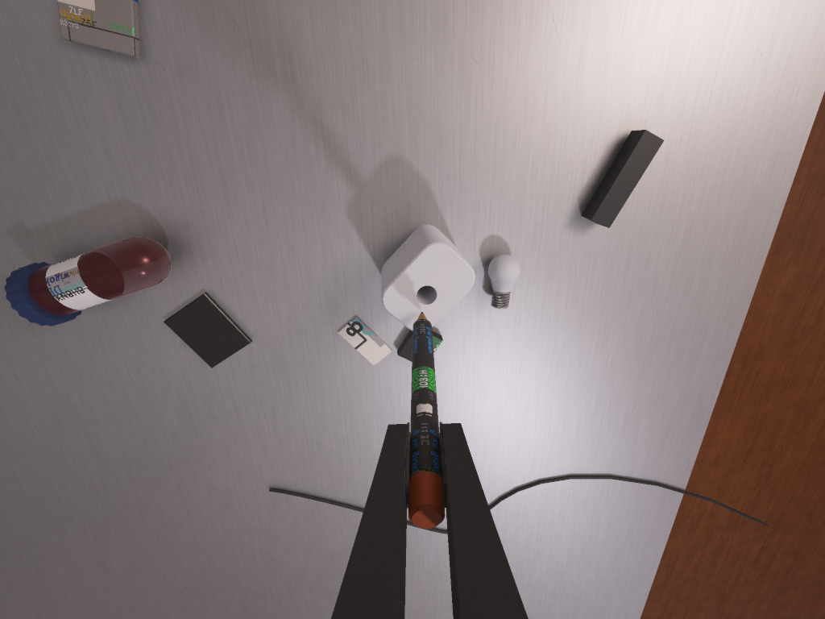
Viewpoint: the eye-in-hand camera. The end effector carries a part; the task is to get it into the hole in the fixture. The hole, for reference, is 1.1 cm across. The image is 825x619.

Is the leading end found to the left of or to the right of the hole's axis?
left
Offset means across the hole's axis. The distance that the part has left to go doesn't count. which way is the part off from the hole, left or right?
left
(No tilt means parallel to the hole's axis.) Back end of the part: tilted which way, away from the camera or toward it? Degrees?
Away from the camera, 2°
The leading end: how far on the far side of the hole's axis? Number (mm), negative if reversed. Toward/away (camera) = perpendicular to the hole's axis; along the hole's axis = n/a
+8
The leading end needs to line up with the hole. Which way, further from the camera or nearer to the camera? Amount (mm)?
8 mm nearer
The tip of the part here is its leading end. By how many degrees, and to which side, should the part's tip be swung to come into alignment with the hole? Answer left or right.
6 degrees, left
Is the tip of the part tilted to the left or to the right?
The tip is tilted to the right.
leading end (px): (422, 312)
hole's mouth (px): (426, 295)
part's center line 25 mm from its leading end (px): (422, 335)
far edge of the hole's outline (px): (429, 304)
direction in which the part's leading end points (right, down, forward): [0.01, -0.44, 0.90]
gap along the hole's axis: 2 mm
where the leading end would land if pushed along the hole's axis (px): (421, 311)
